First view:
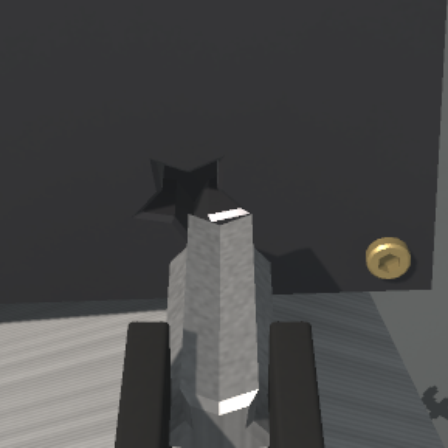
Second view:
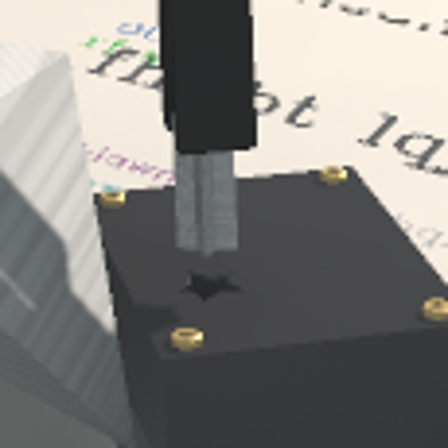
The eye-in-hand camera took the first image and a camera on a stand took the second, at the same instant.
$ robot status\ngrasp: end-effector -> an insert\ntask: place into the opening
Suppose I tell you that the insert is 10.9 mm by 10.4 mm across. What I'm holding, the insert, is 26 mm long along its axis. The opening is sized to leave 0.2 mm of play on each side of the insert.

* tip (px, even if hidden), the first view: (220, 245)
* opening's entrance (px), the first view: (189, 199)
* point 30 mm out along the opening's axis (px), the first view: (181, 392)
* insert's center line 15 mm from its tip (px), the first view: (219, 342)
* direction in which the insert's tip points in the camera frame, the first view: [0.00, -0.43, 0.90]
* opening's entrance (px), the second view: (207, 285)
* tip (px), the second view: (209, 247)
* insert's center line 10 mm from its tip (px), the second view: (206, 195)
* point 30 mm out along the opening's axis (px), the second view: (200, 127)
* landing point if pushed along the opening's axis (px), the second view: (211, 292)
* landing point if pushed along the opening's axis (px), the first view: (220, 199)

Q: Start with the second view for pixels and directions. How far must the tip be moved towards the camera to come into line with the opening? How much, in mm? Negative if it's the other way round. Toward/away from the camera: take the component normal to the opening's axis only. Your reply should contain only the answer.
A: -3.5

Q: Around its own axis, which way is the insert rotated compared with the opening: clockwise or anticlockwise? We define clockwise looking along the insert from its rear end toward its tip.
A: clockwise

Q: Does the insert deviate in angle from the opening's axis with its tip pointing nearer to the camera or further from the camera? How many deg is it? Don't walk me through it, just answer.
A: 0.1° nearer

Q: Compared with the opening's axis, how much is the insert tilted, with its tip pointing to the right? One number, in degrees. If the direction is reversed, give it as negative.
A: 0.0

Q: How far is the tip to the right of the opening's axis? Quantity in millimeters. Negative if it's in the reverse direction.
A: 0.6

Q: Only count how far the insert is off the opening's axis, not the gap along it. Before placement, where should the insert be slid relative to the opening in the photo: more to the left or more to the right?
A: It should be slid more to the left.
